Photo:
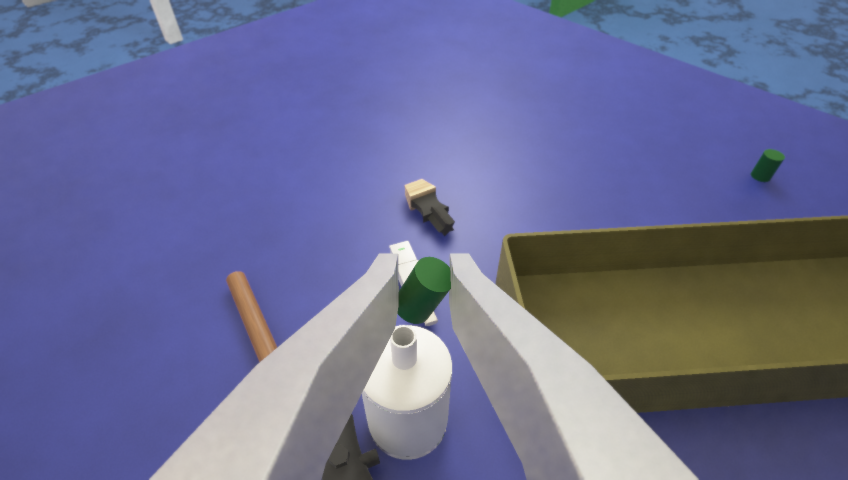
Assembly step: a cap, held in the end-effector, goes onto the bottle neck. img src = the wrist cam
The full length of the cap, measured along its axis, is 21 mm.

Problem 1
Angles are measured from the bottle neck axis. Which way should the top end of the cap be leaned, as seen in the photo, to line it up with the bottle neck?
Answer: Left
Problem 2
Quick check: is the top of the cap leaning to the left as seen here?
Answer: No.
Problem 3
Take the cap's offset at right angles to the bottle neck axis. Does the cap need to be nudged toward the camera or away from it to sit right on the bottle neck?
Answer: Away from it
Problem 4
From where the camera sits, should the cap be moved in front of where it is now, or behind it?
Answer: behind
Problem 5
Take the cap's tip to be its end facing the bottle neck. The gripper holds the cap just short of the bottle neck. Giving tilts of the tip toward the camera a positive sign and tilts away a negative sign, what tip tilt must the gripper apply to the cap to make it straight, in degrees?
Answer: +3°
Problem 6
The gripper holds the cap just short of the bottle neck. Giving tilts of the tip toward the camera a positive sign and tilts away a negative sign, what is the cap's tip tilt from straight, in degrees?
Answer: -3°
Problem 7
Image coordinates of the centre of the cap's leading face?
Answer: (412, 306)
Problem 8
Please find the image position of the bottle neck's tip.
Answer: (403, 336)
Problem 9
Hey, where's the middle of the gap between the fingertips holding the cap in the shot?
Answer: (423, 278)
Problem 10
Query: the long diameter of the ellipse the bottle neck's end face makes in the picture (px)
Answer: 27 px
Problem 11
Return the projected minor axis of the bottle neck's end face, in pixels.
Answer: 23 px
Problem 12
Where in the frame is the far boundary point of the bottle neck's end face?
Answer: (402, 324)
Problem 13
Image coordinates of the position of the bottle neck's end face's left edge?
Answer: (389, 336)
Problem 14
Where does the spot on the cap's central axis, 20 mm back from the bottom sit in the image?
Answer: (433, 275)
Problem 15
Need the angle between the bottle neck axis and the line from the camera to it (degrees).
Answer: 32 deg
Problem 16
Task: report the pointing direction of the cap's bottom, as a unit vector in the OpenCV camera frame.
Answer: [-0.38, 0.62, 0.69]
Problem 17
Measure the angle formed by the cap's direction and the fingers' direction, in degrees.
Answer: 58 deg
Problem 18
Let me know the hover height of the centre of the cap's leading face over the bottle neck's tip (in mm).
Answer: 21.3 mm
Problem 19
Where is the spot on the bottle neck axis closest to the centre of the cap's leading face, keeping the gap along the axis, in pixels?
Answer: (401, 304)
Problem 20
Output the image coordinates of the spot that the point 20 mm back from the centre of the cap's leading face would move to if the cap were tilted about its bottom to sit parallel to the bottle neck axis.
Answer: (411, 271)
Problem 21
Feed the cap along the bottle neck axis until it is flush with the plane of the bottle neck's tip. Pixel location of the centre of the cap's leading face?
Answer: (413, 338)
